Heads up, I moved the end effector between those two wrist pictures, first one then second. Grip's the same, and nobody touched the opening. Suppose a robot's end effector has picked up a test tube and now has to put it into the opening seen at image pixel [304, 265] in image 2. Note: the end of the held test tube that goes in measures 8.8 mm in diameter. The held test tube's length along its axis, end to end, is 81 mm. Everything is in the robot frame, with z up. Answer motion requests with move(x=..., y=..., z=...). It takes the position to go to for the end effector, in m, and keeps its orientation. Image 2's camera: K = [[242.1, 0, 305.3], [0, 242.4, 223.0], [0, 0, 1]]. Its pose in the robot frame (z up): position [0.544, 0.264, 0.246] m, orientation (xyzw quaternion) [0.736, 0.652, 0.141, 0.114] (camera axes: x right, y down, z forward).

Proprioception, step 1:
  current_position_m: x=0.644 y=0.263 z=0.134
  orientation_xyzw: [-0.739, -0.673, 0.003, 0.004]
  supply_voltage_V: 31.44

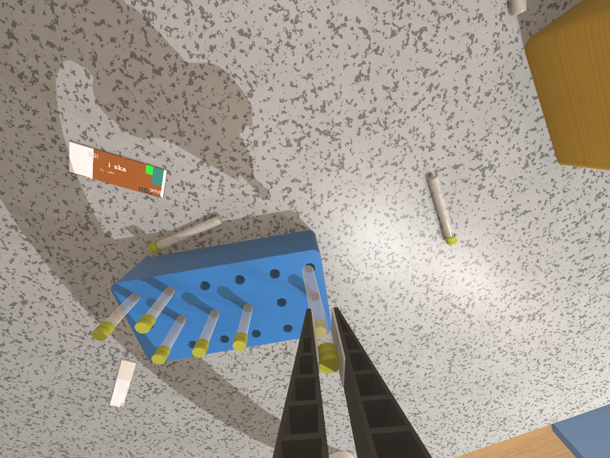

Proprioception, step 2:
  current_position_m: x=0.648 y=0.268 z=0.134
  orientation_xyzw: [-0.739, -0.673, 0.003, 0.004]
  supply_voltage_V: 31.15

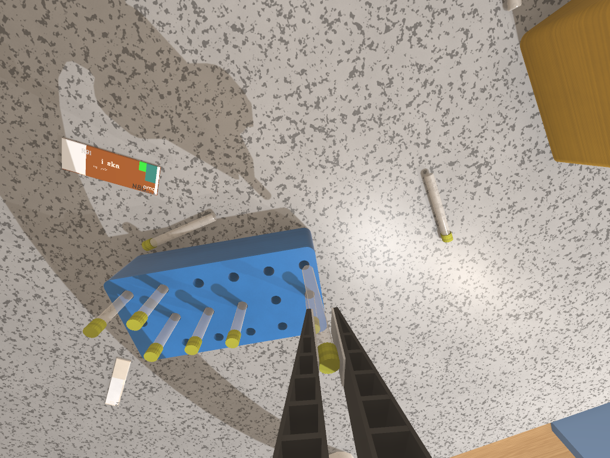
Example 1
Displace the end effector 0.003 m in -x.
move(x=0.645, y=0.268, z=0.134)

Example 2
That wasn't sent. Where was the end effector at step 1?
x=0.644 y=0.263 z=0.134

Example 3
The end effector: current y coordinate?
0.268
